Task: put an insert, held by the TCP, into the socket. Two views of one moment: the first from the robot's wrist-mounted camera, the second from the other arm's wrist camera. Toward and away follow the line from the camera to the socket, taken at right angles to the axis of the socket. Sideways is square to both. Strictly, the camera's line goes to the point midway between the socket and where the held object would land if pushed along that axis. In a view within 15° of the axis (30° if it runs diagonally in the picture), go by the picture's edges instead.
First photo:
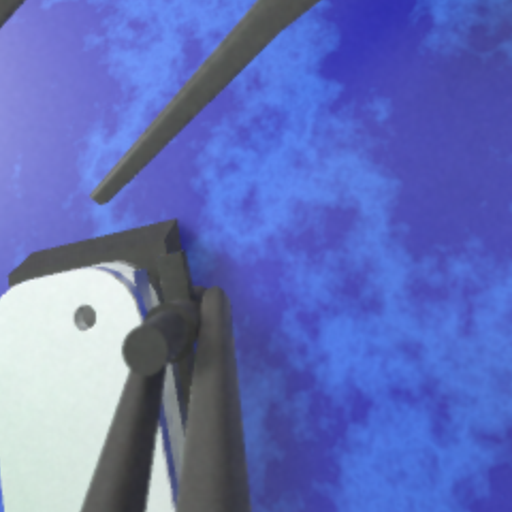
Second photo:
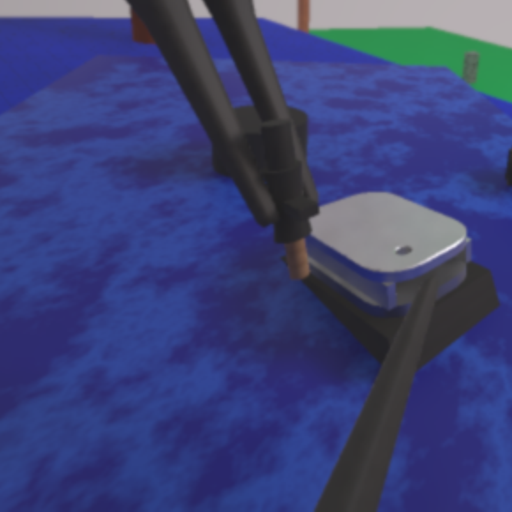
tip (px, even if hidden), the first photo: (212, 300)
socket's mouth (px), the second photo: (403, 250)
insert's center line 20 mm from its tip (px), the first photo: (188, 318)
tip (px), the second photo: (299, 274)
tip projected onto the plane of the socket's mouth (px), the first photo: (221, 295)
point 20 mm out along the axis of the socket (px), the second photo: (402, 196)

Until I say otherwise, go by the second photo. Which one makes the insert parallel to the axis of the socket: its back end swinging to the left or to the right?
right

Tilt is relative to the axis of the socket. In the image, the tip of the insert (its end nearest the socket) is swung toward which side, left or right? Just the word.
right
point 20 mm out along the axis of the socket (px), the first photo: (39, 334)
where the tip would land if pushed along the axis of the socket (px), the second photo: (301, 297)

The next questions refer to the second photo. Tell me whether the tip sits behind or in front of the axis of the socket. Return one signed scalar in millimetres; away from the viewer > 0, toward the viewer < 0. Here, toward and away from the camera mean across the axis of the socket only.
-16.1
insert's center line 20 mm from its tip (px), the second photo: (289, 210)
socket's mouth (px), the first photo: (84, 317)
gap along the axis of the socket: 7.2 mm

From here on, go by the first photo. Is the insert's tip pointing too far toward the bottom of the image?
No

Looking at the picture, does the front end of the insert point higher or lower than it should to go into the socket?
higher

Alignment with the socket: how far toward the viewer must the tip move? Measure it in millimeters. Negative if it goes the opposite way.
-33.8

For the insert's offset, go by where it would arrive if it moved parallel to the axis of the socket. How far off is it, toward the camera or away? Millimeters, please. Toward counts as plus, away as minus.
+33.8 mm
